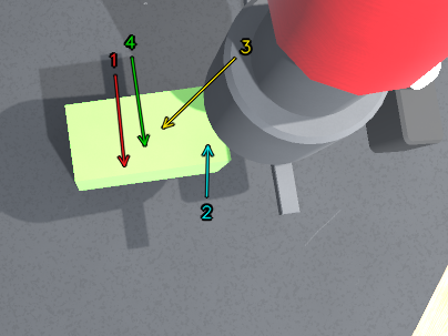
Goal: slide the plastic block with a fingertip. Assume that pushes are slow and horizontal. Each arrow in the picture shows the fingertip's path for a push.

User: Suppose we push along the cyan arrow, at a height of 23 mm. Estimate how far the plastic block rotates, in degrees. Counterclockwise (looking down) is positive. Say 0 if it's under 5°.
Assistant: 25
